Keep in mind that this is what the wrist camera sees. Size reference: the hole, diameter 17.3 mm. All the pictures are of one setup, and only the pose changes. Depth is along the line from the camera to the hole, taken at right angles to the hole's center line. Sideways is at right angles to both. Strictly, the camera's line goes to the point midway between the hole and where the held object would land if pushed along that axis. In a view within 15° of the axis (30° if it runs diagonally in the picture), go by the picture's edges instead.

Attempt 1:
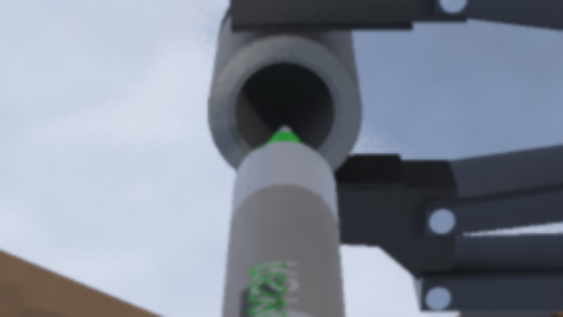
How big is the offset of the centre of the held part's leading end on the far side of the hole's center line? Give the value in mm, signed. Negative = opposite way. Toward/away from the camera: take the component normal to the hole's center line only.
0.0
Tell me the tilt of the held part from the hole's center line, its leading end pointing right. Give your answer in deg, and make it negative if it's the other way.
0.0

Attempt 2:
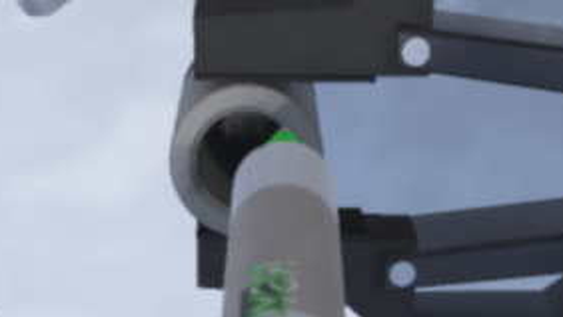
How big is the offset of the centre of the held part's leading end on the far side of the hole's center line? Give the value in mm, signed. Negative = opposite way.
-6.8
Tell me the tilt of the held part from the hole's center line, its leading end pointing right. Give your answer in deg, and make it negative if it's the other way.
1.1

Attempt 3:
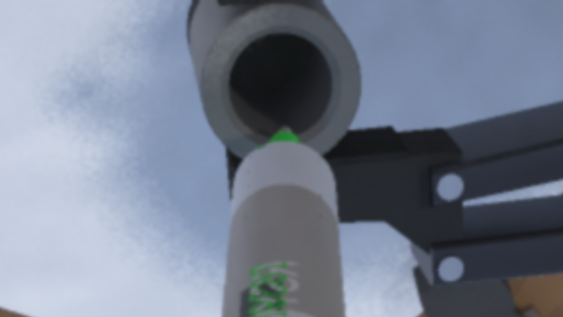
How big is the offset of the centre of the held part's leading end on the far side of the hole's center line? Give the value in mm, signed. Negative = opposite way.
6.6
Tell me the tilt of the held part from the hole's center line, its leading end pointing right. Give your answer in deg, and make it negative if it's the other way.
6.8

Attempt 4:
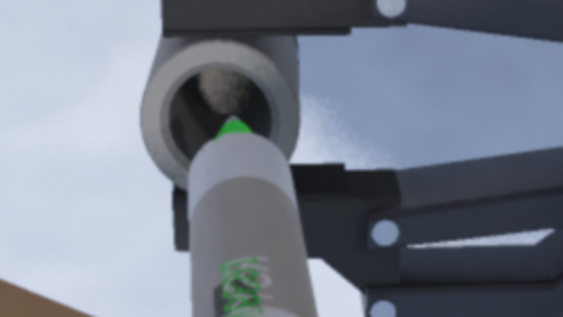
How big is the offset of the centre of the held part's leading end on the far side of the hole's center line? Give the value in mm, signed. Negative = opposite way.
-0.8
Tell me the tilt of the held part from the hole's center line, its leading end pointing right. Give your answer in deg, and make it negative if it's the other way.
-4.0

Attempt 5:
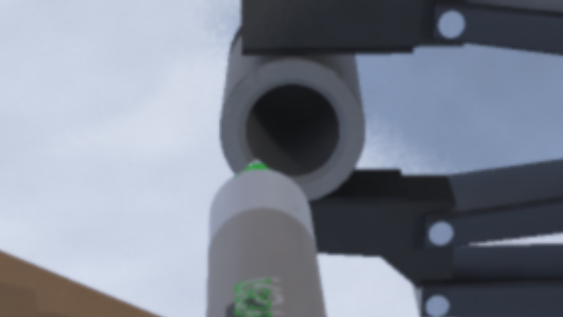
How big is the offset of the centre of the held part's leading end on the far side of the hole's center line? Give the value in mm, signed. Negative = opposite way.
-1.4
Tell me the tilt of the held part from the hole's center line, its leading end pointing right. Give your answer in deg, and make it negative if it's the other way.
-2.1

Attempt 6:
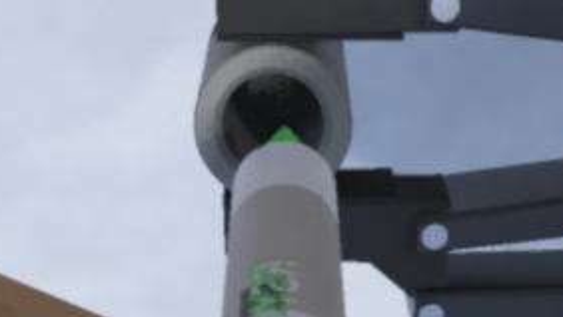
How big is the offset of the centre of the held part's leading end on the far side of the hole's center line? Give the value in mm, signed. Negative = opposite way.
0.2
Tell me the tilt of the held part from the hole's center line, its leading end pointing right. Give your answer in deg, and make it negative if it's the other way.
-0.2

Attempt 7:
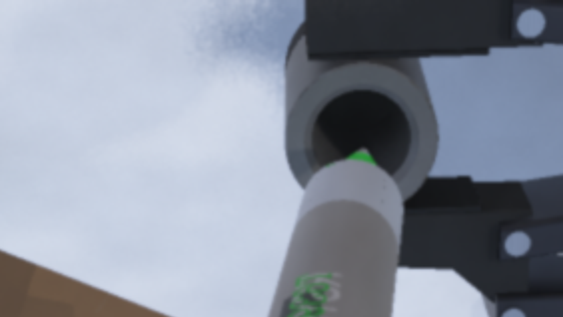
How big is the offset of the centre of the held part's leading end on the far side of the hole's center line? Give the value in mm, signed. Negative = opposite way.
-0.6
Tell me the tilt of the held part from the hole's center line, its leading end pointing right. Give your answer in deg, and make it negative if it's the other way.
5.6

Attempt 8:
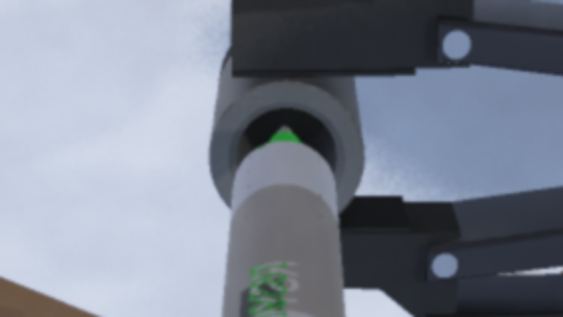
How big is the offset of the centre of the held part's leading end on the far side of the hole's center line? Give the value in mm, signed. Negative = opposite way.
-6.0
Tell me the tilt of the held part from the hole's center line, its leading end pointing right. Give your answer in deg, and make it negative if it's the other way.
0.0
